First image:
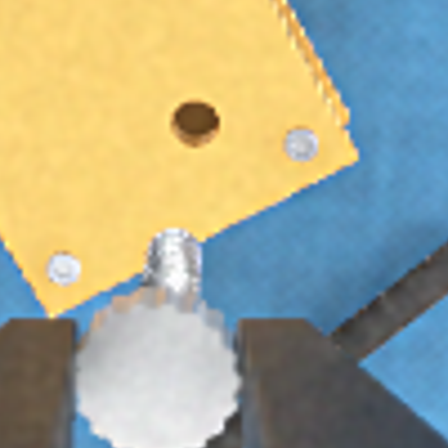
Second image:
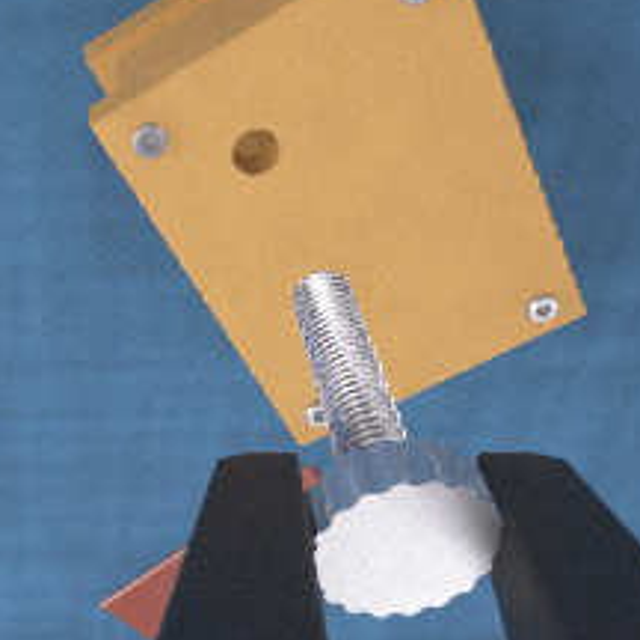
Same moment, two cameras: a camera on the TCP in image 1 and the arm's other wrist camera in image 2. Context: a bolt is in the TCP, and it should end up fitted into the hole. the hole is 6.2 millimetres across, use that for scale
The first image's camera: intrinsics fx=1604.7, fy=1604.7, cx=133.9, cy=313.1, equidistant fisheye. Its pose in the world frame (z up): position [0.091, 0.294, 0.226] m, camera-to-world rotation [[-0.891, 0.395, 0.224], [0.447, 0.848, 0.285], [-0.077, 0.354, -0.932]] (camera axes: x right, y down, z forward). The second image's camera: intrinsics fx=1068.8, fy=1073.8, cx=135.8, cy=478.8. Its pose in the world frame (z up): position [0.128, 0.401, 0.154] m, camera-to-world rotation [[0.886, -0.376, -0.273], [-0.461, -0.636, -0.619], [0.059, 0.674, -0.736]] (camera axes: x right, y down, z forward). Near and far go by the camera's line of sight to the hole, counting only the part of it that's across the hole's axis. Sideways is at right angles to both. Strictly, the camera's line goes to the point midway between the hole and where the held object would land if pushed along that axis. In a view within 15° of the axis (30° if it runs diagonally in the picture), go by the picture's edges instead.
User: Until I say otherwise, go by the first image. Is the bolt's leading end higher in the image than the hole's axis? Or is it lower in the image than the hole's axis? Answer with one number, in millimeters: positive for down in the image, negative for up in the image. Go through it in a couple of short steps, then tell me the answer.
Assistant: Tip at (174, 253), hole at (195, 123)
Gap along the axis ≈ 39.7 mm
Pushed straight in, it lands at (191, 155)
Its miss has a component of 31.7 px down in the image
Scale that way ≈ 7.53 px/mm
Offset = 31.7 / 7.53 = 4.2 mm
Answer: 4.2
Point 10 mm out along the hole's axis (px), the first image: (191, 143)
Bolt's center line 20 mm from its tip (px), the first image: (164, 321)
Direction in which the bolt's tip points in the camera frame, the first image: [0.07, -0.35, 0.93]
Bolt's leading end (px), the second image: (321, 295)
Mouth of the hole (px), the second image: (256, 152)
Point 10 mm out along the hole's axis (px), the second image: (268, 189)
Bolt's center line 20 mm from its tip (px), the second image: (364, 426)
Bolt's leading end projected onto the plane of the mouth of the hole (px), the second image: (262, 120)
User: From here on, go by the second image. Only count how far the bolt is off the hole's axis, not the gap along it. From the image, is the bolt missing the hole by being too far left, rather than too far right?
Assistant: No
